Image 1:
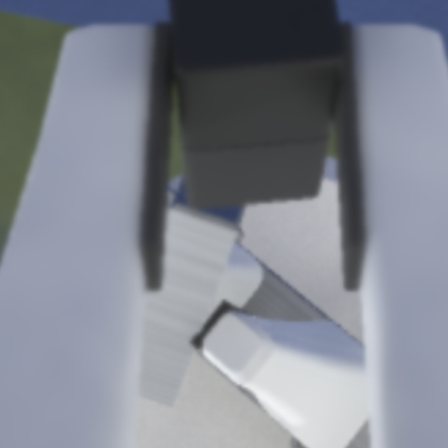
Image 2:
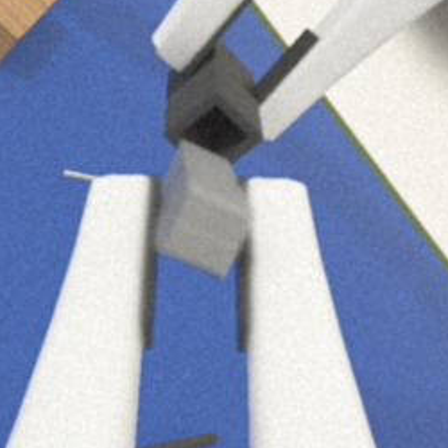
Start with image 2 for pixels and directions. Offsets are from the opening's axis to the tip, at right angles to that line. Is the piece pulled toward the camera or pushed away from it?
pulled
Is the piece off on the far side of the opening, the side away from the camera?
No
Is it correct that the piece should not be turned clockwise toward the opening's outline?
No
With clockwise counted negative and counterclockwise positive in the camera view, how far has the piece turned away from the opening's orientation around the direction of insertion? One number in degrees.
+22°
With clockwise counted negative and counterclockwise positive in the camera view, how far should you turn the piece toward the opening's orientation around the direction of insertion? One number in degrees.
-22°
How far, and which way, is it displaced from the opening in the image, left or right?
3 mm left
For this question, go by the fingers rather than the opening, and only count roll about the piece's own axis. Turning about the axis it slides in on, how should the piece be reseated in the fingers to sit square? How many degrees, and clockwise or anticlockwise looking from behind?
24 degrees anticlockwise
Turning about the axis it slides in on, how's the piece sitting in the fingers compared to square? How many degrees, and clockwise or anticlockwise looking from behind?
24 degrees clockwise
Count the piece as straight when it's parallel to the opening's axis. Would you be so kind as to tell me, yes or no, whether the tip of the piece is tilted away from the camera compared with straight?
Yes
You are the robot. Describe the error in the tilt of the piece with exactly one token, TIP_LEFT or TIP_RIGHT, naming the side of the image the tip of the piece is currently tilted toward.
TIP_LEFT
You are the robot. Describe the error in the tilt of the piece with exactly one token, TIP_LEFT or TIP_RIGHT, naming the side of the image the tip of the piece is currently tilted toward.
TIP_LEFT
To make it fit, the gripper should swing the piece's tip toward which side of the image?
Right
